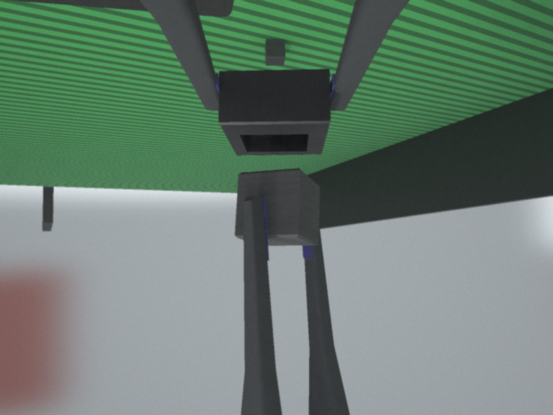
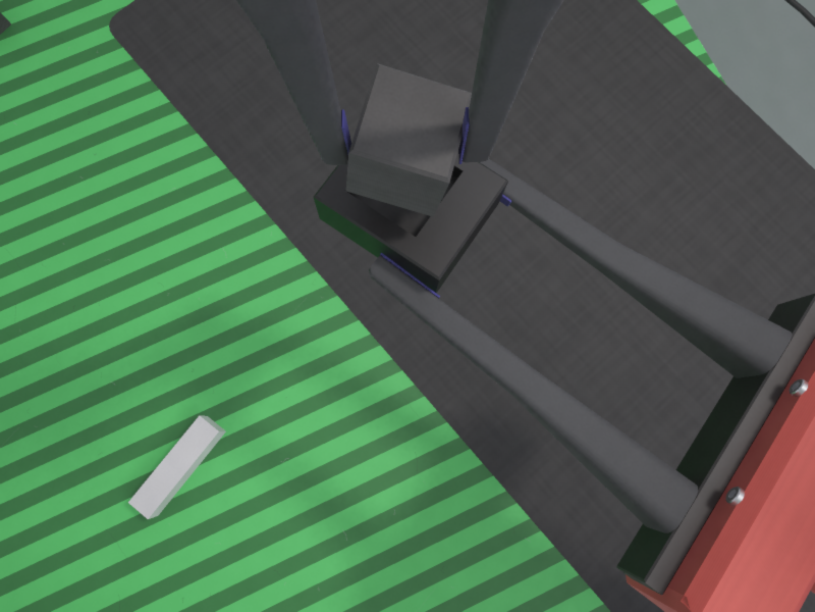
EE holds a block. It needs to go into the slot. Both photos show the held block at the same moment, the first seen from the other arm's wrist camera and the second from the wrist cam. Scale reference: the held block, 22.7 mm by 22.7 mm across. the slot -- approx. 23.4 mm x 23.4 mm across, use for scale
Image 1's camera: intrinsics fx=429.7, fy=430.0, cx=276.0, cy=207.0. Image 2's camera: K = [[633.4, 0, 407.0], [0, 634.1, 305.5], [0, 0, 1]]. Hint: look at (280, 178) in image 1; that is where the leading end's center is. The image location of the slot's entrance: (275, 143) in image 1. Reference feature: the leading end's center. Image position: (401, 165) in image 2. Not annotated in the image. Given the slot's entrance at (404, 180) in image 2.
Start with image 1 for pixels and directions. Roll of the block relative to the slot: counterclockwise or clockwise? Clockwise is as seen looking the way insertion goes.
counterclockwise
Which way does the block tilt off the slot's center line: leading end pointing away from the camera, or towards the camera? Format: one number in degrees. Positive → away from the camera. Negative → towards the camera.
+5
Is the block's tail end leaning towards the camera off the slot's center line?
yes
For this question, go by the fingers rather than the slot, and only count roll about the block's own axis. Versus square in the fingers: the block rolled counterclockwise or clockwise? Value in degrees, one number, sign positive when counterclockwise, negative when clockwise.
-16
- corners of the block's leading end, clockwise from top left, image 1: (241, 172), (299, 168), (317, 184), (265, 187)
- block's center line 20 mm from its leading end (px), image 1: (278, 233)
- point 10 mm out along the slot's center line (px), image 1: (275, 170)
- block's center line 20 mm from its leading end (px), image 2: (411, 127)
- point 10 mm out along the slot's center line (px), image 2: (405, 164)
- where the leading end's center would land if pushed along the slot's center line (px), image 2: (400, 185)
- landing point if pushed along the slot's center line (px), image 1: (280, 143)
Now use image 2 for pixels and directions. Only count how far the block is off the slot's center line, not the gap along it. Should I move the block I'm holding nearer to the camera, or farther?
I should move it farther.
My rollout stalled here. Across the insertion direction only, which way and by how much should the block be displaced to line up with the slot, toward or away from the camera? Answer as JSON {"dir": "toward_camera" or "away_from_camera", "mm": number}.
{"dir": "away_from_camera", "mm": 1.5}
